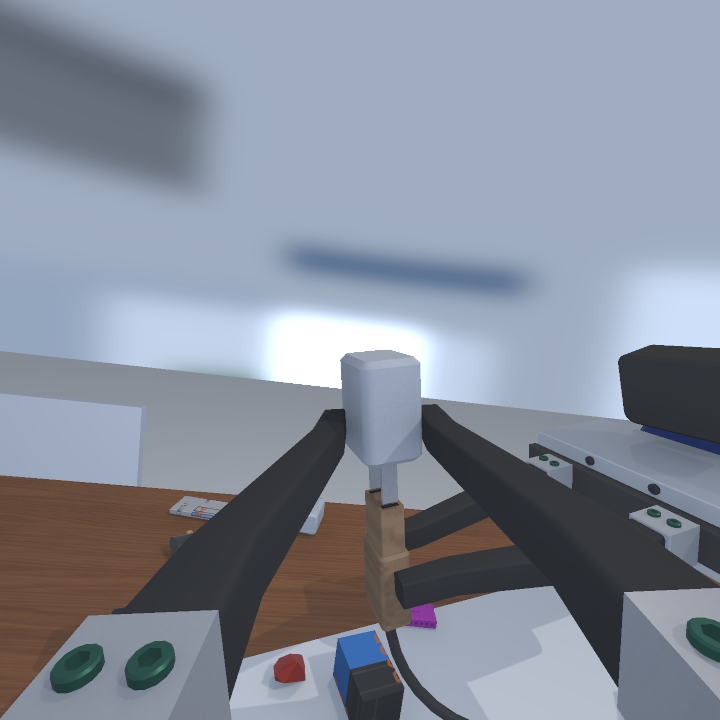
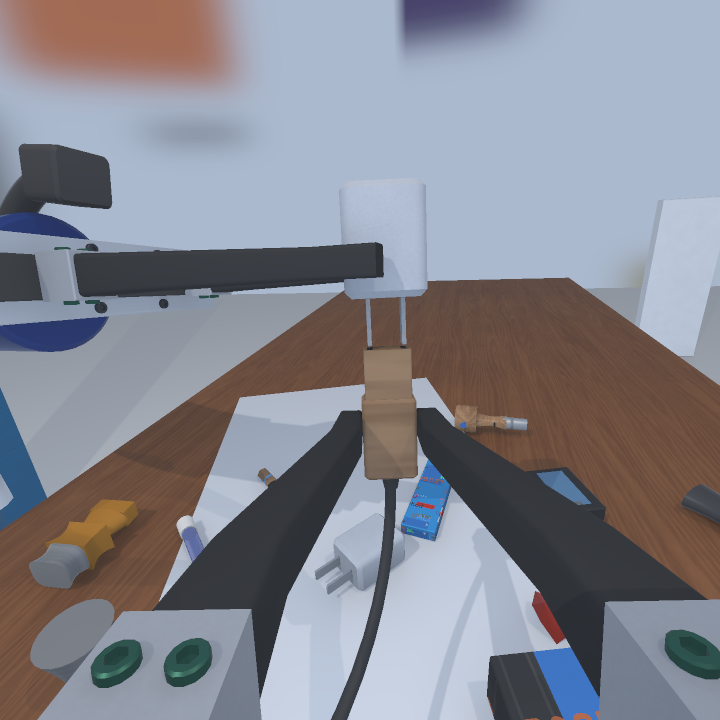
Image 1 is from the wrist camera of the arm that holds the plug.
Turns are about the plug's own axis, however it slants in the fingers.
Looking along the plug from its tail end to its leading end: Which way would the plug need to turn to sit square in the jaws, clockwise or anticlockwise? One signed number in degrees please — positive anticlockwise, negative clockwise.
-19
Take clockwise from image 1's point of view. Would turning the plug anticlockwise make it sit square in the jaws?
no
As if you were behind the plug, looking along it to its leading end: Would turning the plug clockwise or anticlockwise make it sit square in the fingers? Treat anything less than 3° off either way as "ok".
clockwise
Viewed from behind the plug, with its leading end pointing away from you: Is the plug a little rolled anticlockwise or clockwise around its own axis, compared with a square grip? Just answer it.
anticlockwise
